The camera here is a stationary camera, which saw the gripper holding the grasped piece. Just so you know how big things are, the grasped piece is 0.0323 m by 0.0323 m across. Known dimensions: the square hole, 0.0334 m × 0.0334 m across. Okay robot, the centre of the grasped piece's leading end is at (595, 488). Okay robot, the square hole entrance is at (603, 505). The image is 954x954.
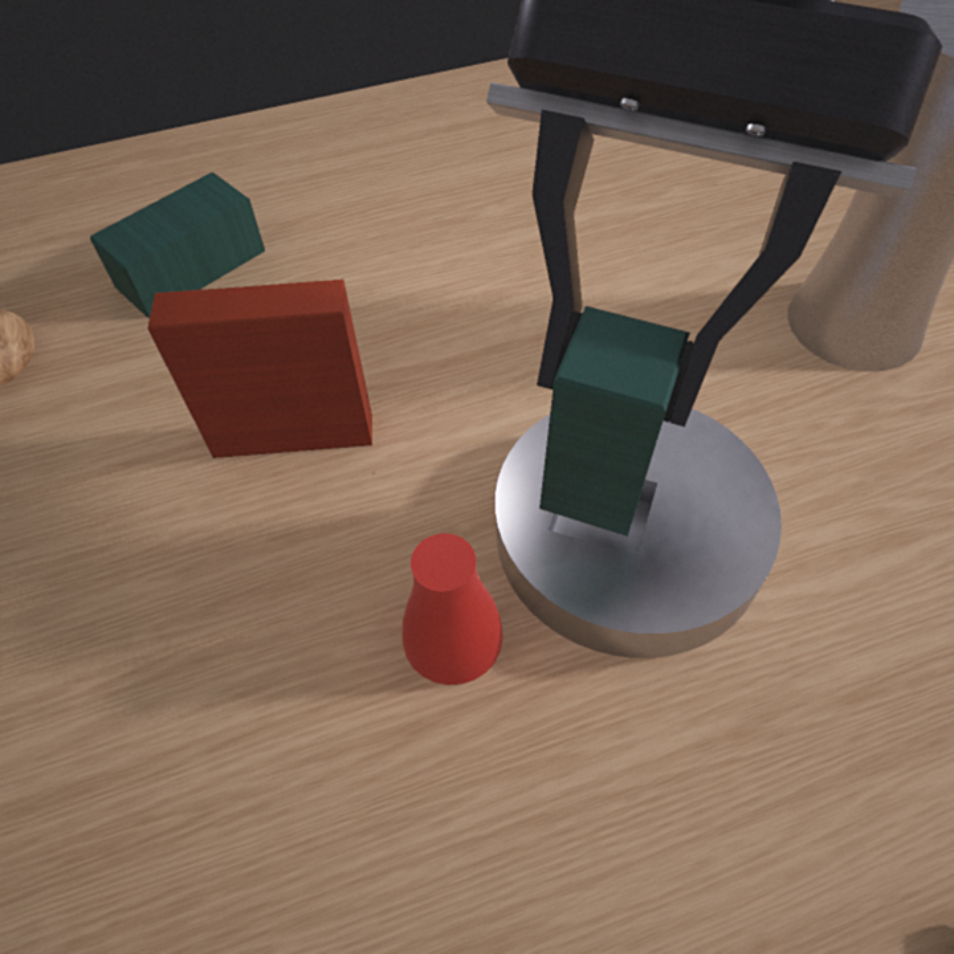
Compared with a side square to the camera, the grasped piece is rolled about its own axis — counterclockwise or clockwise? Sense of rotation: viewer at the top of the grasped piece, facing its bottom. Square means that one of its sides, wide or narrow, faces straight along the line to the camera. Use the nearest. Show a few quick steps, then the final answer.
Across its bottom, its midline runs from (555, 476) to (635, 500)
Square to the camera, that would run from (554, 479) to (636, 497)
So it's rolled about 6° clockwise
=> Clockwise
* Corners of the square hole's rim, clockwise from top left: (573, 460), (657, 482), (637, 555), (548, 529)
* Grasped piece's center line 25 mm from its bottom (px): (603, 447)
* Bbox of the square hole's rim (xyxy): [548, 460, 657, 555]
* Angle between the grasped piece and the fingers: 44°
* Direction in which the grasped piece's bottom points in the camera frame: [0.01, 0.56, 0.83]
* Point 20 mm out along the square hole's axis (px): (609, 475)
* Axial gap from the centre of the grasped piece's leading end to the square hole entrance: 11.1 mm
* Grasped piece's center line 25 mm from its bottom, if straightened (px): (602, 447)
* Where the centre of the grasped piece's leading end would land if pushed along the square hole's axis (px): (592, 504)
